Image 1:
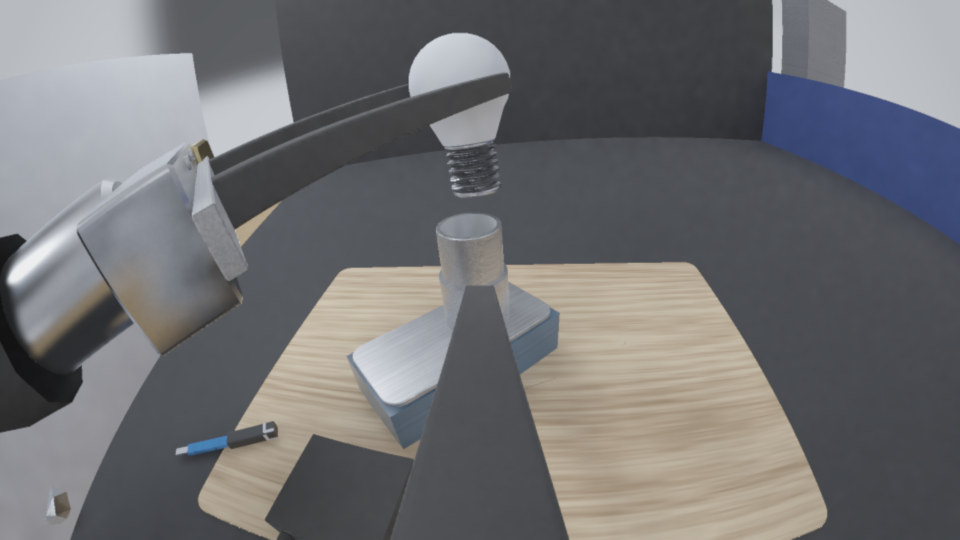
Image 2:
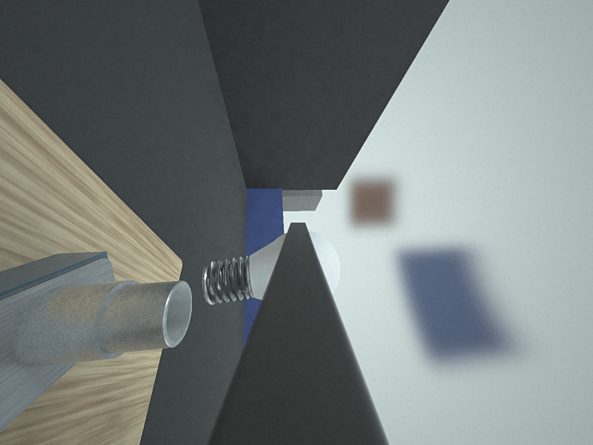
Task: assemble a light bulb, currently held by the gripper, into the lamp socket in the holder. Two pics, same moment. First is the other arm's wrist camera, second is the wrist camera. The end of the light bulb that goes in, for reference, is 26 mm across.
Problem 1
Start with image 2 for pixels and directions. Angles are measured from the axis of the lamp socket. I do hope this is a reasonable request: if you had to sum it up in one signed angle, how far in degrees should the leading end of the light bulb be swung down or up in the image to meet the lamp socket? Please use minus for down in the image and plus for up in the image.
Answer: +5°
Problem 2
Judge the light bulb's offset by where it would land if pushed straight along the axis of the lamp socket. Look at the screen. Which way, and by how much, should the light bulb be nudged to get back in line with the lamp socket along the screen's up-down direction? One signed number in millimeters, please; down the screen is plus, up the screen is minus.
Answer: +14.2 mm
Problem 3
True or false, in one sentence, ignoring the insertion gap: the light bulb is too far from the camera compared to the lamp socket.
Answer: True, it is too far from the camera.
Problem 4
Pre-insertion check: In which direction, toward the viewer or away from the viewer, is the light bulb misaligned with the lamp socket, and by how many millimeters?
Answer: Away from the viewer, 7.5 mm
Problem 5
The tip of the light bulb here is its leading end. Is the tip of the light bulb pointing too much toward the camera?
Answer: No
